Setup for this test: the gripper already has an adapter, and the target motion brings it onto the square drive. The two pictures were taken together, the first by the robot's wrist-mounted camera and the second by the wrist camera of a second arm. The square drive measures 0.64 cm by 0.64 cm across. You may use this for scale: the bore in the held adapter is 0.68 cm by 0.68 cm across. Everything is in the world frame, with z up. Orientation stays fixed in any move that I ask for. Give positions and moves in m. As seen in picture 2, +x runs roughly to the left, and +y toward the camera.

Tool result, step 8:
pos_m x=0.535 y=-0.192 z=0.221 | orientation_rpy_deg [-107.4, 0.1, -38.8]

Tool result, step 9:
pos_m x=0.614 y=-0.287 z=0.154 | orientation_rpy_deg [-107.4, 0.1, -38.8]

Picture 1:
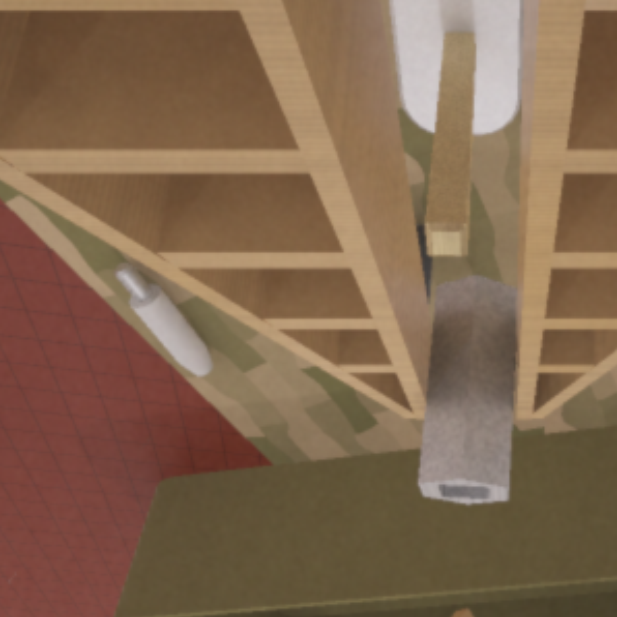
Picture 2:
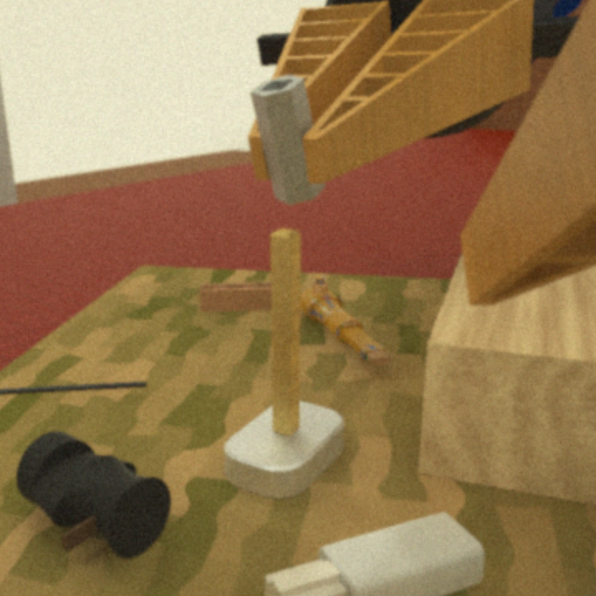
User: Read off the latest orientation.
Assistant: [-107.4, 0.1, -38.8]
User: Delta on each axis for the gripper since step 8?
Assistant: x=0.079 y=-0.095 z=-0.067
